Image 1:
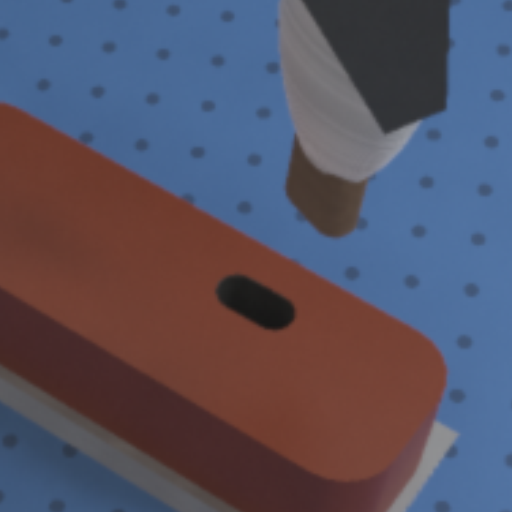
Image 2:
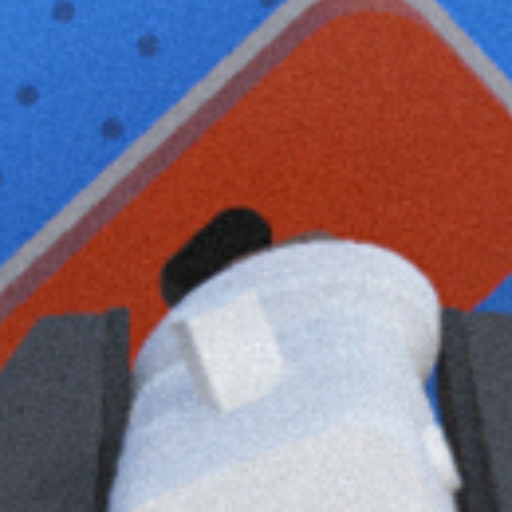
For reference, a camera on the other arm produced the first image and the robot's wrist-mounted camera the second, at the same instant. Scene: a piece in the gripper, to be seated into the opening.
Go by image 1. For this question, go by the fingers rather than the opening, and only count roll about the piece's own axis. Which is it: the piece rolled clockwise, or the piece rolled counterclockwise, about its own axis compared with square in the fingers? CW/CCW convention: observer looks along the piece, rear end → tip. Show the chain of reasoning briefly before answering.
Across its tip, its midline runs from [294, 180] to [346, 235]
Square in the fingers, that would run from [308, 176] to [331, 239]
So it's rolled about 21° counterclockwise
=> Counterclockwise
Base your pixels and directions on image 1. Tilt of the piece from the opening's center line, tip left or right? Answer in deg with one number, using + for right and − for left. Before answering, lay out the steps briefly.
Tip at [320, 207]
10 mm back along its center line: [332, 152]
If it were straight, that would be at [330, 153]
The difference has a component of 1.5 px right
At about 8.05 px/mm, that's 1.5 / 8.05 = 0.2 mm
Its rear end leans asin(0.2 / 10) = 1° that way, so its tip points left
=> -1
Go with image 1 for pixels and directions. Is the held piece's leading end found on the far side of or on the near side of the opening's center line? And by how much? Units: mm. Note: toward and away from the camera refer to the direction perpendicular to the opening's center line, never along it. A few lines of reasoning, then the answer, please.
Image 1: tip at [320, 207], opening at [255, 302]
Image 2: tip at [283, 276], opening at [216, 262]
Let g be the gap along the axis, d the offset away from image 1's camera, and s the offset to the right in image 1
s ≈ 6.5 mm
In image 1 it looks 13.3 mm out along the axis: 0.62 g + 0.78 d - 0.02 s = 13.3
In image 2 it looks 5.8 mm across the axis (right is positive): -0.94 d + 0.35 s = 5.8
Solving: g = 26.4 mm, d = -3.8 mm
=> Near side, 3.8 mm
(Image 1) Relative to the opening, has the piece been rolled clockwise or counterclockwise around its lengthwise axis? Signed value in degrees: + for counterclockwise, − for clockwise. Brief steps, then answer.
Across its tip, its midline runs from [294, 180] to [346, 235]
Matched to the opening, that would run from [284, 187] to [356, 227]
So it's rolled about 21° clockwise
=> -21
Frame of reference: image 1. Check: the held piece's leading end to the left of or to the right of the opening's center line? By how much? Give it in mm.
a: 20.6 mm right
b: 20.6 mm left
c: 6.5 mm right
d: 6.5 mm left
c
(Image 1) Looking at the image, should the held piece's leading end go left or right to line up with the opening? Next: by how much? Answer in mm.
Left, 6.5 mm
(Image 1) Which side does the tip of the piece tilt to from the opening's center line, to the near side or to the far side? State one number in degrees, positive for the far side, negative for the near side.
-2
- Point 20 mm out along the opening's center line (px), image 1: [269, 210]
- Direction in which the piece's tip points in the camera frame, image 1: [-0.07, 0.54, 0.84]
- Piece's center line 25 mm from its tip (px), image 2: [283, 343]
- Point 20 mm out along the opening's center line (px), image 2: [214, 312]
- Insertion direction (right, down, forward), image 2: [0.03, 0.03, 1.00]
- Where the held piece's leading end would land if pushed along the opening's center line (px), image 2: [277, 214]
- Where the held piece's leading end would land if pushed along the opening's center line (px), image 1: [296, 329]
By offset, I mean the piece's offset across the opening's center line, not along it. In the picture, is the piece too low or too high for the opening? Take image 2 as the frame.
It's too high in the picture.
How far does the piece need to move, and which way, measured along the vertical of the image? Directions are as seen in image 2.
4.6 mm toward the bottom
